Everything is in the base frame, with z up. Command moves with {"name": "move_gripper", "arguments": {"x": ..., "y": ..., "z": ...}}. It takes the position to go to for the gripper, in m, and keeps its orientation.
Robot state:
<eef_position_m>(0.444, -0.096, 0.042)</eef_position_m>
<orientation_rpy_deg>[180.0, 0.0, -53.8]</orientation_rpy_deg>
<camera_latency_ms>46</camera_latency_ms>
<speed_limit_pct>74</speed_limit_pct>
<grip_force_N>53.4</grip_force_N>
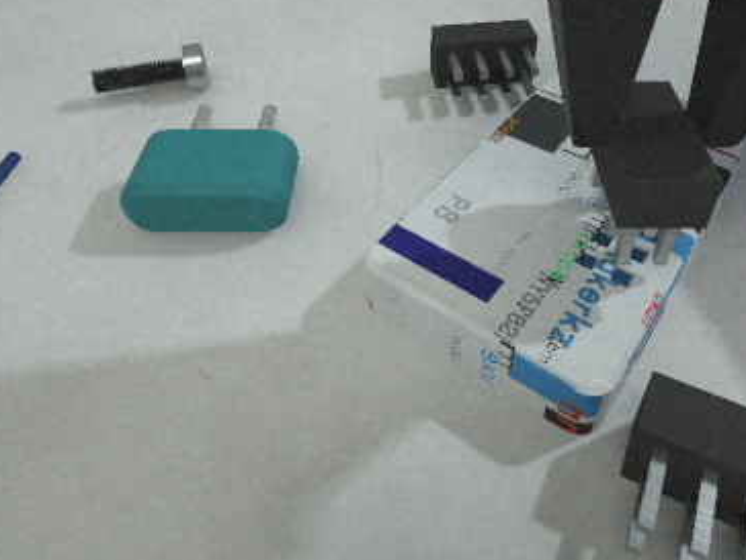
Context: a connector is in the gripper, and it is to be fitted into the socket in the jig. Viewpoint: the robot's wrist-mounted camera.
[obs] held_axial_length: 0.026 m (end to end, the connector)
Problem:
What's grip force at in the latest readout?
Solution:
53.4 N

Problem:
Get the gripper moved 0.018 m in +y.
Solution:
{"name": "move_gripper", "arguments": {"x": 0.444, "y": -0.078, "z": 0.042}}

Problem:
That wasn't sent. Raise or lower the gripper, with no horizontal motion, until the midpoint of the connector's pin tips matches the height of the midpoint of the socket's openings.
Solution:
{"name": "move_gripper", "arguments": {"x": 0.444, "y": -0.096, "z": 0.038}}
